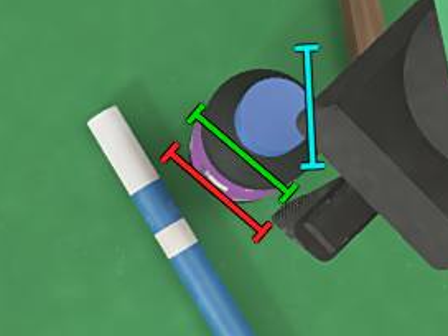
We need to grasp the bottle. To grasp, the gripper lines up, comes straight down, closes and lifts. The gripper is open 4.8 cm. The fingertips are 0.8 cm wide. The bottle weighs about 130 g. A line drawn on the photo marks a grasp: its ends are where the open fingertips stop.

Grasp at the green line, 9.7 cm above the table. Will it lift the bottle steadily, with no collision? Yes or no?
No
